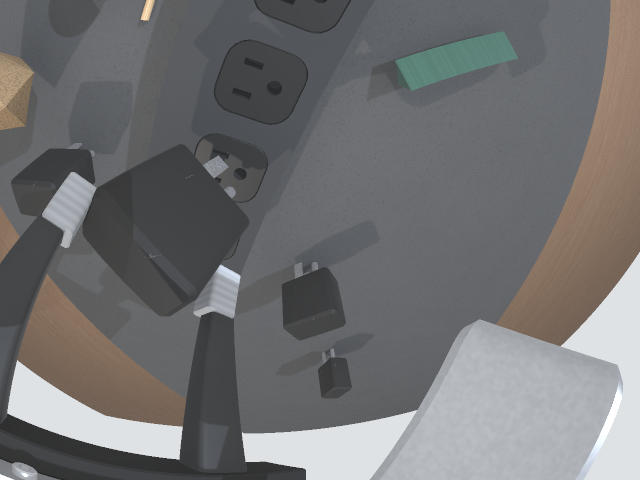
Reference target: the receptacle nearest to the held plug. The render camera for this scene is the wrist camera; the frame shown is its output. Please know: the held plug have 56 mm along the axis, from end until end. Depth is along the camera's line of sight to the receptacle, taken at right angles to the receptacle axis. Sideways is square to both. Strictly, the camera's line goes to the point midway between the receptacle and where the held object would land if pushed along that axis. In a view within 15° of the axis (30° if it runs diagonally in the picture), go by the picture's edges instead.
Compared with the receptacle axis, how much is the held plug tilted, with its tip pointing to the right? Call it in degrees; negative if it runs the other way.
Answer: 18
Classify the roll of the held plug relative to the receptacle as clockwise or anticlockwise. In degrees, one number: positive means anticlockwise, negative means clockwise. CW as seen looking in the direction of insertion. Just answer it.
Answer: -26
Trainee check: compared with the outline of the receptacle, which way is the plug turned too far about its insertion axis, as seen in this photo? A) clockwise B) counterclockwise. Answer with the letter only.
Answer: A
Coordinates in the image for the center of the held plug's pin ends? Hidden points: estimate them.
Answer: x=221, y=180
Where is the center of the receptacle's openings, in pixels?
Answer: x=227, y=170
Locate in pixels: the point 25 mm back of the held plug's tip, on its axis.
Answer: x=188, y=207
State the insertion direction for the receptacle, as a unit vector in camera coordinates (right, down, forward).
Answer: [-0.11, -0.66, 0.74]
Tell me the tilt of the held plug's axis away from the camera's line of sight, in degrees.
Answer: 35 degrees
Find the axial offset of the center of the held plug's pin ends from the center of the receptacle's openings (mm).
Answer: 9.8 mm
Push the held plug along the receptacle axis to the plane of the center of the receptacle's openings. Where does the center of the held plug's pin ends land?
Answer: x=225, y=169
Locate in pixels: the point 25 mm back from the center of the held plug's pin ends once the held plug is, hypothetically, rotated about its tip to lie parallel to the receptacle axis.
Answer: x=209, y=216
